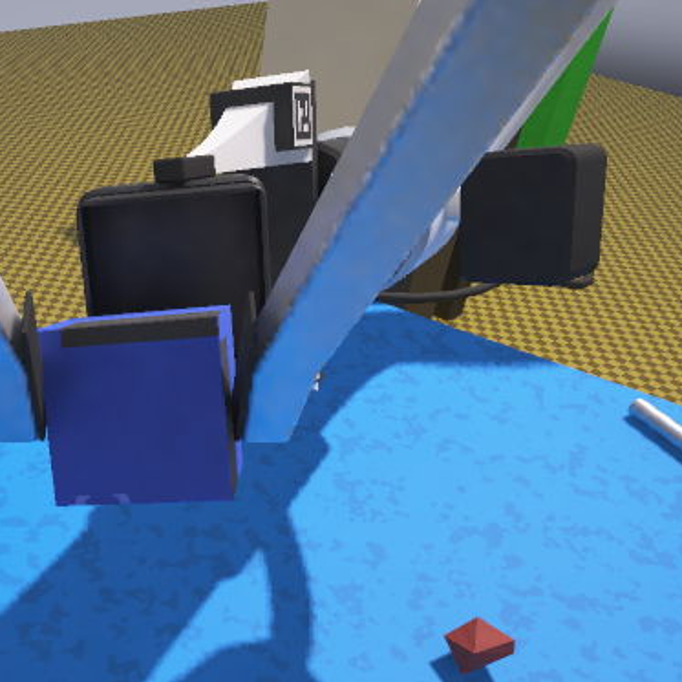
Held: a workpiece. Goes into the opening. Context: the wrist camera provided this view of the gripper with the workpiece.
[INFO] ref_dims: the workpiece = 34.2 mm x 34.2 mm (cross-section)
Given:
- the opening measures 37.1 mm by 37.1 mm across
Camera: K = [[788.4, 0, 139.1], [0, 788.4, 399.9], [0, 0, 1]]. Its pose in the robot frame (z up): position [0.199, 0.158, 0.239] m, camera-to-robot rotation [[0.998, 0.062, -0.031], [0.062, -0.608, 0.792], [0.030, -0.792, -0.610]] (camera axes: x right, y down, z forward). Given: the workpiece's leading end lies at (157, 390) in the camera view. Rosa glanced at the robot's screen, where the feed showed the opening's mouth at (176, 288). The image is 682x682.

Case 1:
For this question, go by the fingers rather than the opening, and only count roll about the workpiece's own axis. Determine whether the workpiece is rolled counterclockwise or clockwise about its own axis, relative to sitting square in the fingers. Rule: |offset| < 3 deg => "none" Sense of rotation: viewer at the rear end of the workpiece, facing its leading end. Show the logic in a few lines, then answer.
Across its leading end, its midline runs from (149, 311) to (164, 467)
Square in the fingers, that would run from (157, 311) to (157, 467)
So it's rolled about 6° counterclockwise
Answer: counterclockwise

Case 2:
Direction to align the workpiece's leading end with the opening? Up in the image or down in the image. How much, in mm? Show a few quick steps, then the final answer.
Leading end at (157, 390), opening at (176, 288)
Gap along the axis ≈ 4.5 mm
Pushed straight in, it lands at (157, 385)
Its miss has a component of 96.8 px down in the image
Scale that way ≈ 4.52 px/mm
Offset = 96.8 / 4.52 = 21.4 mm
Answer: up, 21.4 mm

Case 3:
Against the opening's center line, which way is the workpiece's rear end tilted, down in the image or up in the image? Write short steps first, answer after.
Leading end at (157, 390)
20 mm back along its center line: (138, 409)
If it were straight, that would be at (154, 420)
The difference has a component of 10.1 px up in the image
At about 4.97 px/mm, that's 10.1 / 4.97 = 2.0 mm
Its rear end leans asin(2.0 / 20) = 6° that way, so its leading end points down in the image
Answer: up

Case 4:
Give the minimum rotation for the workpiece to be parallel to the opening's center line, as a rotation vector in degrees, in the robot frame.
[5, 3, 8]

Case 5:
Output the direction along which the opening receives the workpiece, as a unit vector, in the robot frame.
[0.00, 0.94, -0.35]

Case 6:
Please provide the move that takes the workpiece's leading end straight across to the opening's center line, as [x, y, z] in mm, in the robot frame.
[2.8, 7.5, 20.2]

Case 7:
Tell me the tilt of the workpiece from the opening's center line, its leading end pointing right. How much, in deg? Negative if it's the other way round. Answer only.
9

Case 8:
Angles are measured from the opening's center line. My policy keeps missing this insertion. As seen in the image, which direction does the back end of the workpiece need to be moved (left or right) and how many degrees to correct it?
Right, 9 degrees

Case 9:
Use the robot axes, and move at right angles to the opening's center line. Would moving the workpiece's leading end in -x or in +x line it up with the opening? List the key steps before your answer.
Move right ≈ 3.9 mm, along [1.00, 0.02, 0.05]
Move down in the image ≈ -21.4 mm, along [0.05, -0.35, -0.94]
x: 3.9 × 1.0 + -21.4 × 0.05 = 2.8 mm
Answer: +x

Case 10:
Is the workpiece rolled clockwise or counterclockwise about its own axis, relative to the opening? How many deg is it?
counterclockwise, 1 deg
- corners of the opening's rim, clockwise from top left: (80, 207), (260, 190), (268, 365), (99, 379)
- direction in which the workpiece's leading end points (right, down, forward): [0.20, -0.19, 0.96]
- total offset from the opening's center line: 21.8 mm
